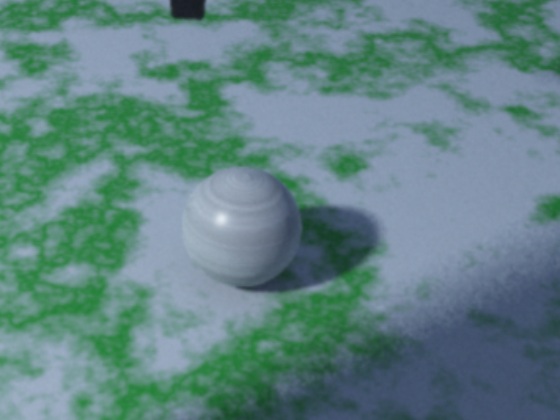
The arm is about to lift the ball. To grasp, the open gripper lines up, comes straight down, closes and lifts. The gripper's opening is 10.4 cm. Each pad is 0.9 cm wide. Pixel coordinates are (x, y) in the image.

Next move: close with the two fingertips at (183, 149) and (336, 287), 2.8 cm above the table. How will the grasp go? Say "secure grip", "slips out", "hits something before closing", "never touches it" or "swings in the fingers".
secure grip
